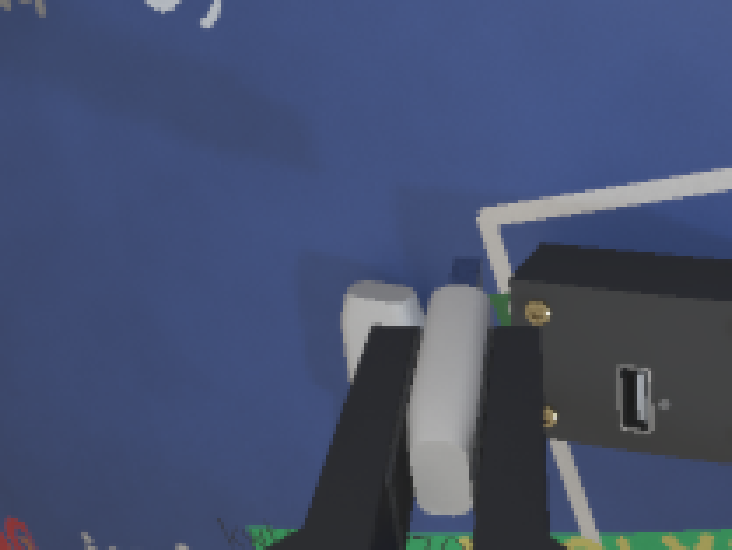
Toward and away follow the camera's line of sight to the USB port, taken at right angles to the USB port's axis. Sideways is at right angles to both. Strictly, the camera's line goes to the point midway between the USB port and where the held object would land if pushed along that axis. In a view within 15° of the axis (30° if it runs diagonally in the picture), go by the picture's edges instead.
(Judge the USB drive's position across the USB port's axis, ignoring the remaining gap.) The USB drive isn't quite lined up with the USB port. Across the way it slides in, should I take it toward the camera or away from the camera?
away
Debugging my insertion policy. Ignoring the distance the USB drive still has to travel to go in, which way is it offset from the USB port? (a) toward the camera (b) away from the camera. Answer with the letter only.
a
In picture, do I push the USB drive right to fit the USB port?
Yes
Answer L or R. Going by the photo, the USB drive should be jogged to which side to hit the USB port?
R
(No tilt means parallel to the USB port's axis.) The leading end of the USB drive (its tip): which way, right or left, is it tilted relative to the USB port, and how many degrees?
Left, 20°
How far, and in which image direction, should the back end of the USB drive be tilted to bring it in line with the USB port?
20° to the left
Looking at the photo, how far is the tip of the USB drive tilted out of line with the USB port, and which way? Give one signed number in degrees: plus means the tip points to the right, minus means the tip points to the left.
-20°
